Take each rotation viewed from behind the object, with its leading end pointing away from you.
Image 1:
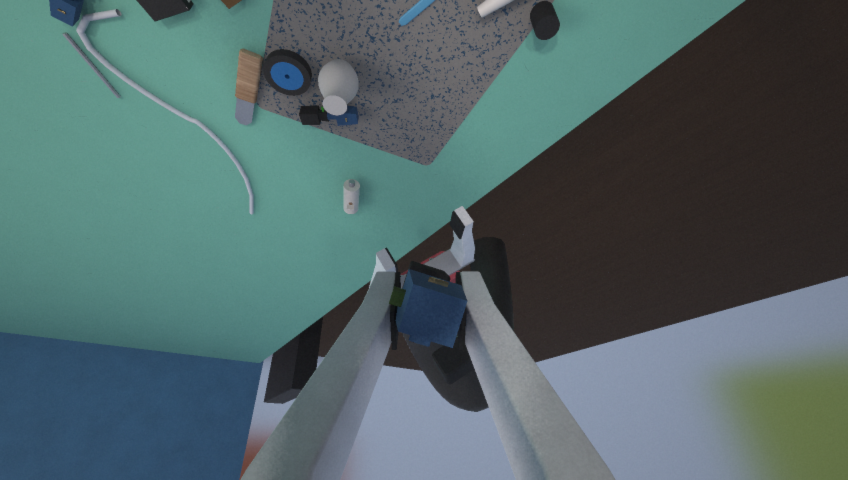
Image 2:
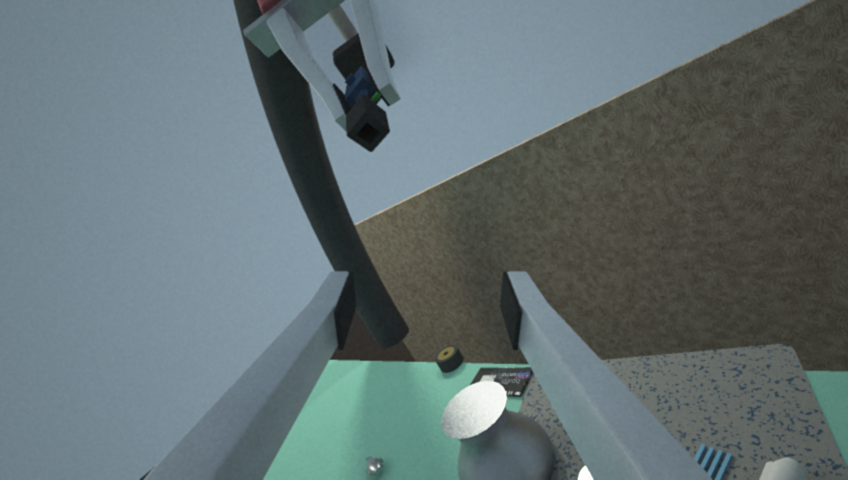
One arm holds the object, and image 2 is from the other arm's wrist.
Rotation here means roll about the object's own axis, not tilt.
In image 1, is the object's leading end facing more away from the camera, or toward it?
away
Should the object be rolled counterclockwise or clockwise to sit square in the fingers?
counterclockwise
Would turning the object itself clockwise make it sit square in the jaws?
no
